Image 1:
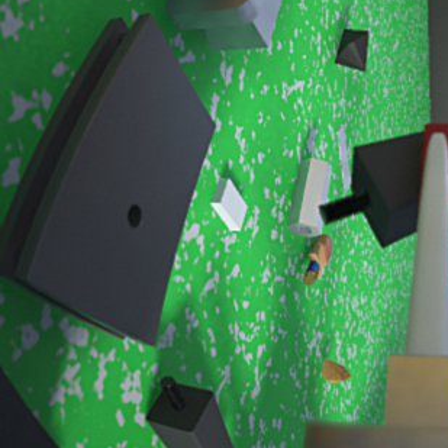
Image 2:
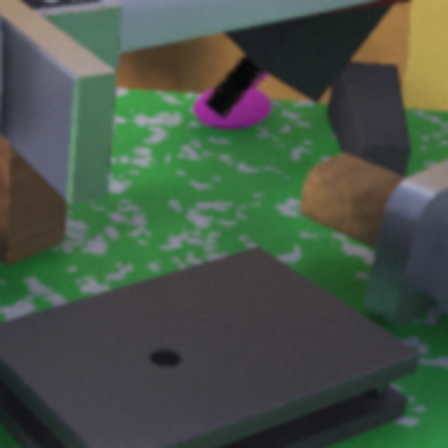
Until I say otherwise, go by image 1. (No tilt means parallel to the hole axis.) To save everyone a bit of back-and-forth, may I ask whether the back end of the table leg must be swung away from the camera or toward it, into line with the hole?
Toward

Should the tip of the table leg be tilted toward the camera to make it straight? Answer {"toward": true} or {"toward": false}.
{"toward": false}

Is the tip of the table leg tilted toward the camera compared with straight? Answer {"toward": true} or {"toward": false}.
{"toward": true}

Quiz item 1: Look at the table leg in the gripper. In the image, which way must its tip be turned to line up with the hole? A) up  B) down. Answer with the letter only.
A

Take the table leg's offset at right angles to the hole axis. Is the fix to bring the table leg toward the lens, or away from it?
Toward the lens, 2 mm.

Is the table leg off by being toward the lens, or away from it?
Away from the lens, 2 mm.

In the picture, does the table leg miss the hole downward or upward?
It misses upward in the picture.
